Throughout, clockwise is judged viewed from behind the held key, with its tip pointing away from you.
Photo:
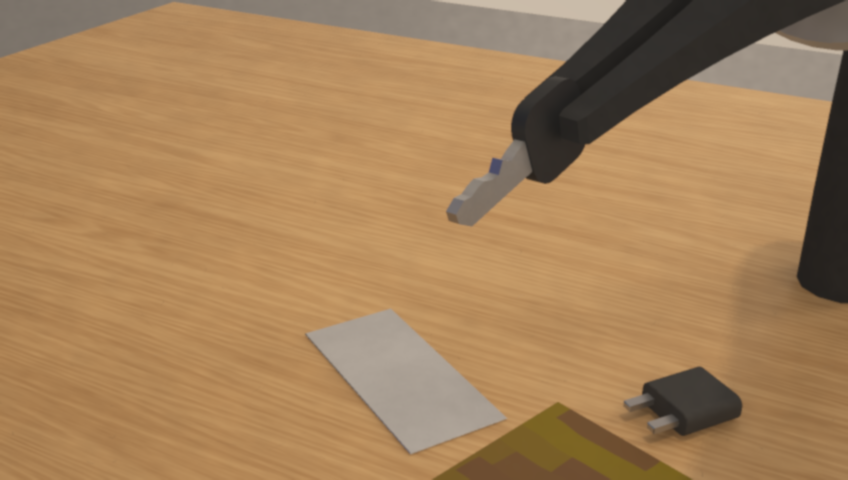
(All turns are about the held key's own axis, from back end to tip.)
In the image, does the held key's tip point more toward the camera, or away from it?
Toward
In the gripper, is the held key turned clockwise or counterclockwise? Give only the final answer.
Clockwise
